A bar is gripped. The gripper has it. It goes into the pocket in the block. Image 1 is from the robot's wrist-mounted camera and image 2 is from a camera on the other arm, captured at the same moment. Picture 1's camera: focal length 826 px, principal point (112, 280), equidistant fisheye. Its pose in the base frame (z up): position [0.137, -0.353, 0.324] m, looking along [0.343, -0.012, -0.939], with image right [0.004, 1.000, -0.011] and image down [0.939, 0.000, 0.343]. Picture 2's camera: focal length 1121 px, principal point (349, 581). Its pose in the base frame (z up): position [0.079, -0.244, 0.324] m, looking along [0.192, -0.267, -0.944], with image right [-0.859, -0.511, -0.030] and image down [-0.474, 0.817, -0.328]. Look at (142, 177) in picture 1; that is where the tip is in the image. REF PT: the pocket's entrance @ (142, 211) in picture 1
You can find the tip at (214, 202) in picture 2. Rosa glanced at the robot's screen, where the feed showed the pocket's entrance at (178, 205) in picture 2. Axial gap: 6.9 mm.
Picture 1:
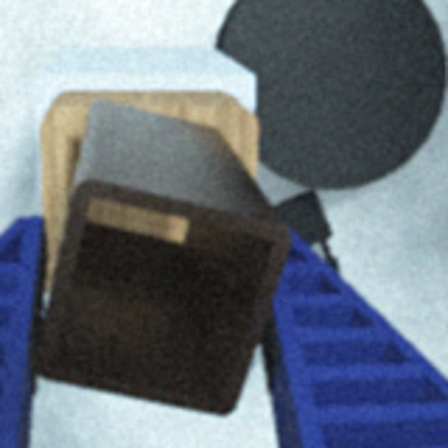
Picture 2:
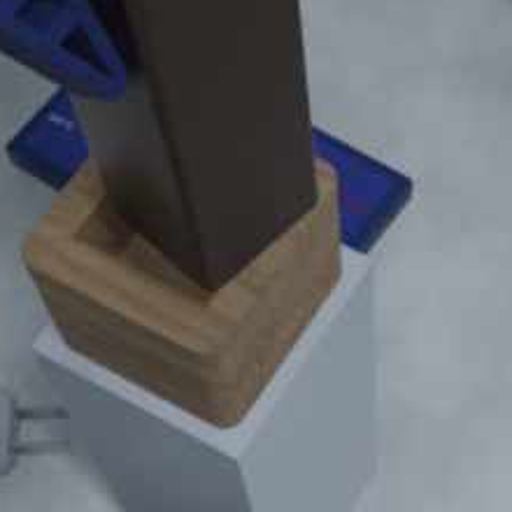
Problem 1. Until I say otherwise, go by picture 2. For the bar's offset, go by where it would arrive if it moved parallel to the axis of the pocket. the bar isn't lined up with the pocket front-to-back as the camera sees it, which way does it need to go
back, away from the camera
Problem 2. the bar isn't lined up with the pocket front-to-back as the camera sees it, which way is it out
forward, toward the camera
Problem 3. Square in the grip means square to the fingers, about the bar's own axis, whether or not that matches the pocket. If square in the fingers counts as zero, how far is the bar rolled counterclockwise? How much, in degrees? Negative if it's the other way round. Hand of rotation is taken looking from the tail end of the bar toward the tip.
-14
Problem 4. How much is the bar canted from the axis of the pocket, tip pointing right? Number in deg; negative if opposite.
1
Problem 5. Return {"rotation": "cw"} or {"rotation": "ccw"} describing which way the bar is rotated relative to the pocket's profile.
{"rotation": "cw"}
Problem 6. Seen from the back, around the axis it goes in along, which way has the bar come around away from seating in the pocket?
Clockwise
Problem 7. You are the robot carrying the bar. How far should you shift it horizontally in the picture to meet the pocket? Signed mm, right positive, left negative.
-7.1 mm
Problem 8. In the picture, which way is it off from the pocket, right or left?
right
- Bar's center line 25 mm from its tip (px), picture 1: (146, 207)
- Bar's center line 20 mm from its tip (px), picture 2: (197, 129)
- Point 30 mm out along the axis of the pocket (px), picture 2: (149, 95)
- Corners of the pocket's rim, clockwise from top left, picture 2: (157, 118), (287, 180), (201, 298), (69, 231)
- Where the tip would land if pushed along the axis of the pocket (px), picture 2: (219, 224)
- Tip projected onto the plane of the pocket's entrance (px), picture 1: (141, 170)
